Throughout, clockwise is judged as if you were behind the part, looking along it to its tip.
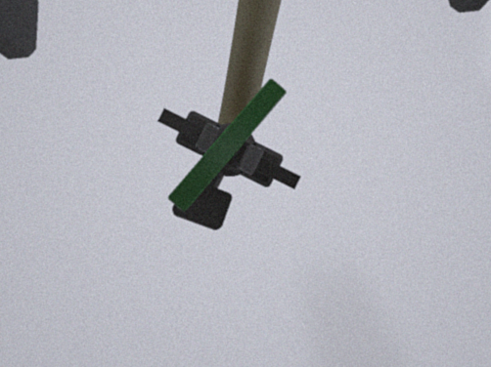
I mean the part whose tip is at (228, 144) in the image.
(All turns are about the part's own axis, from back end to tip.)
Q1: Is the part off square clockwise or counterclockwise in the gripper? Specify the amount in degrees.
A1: 14° counterclockwise
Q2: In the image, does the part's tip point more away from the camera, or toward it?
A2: toward
